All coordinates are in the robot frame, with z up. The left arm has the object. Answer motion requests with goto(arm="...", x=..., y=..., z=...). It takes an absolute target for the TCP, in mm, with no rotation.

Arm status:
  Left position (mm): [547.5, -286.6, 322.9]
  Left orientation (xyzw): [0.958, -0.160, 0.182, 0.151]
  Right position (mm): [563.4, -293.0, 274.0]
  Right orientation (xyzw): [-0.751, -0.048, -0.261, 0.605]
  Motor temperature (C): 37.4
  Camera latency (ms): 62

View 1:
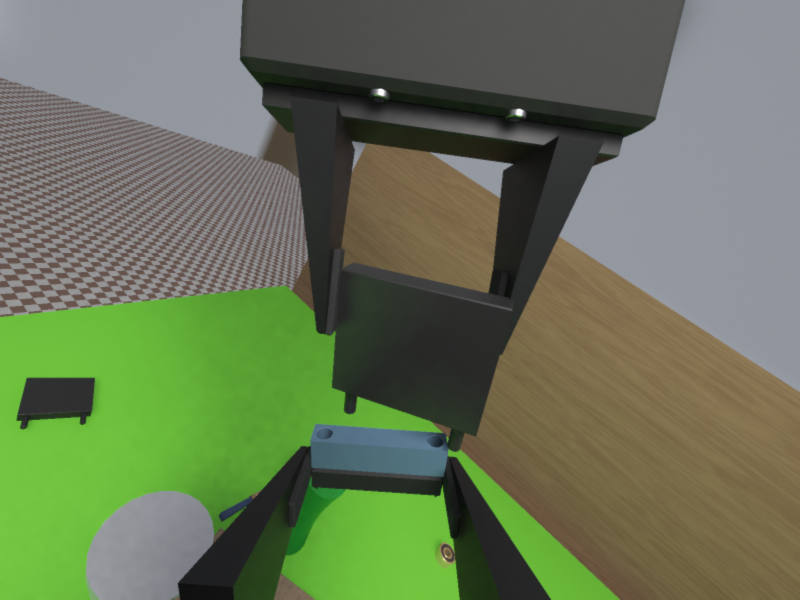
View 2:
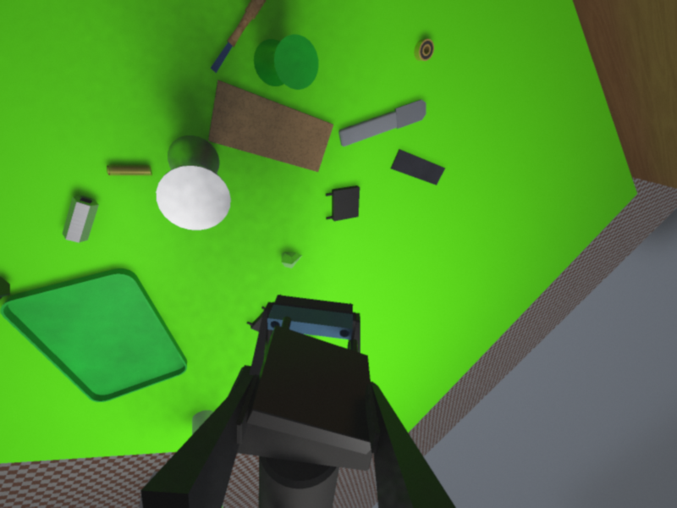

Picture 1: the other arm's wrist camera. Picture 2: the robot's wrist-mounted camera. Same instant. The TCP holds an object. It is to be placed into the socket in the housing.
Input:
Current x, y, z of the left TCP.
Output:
[547.5, -286.6, 322.9]
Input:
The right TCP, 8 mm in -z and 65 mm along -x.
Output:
goto(arm="right", x=498.4, y=-293.0, z=266.0)
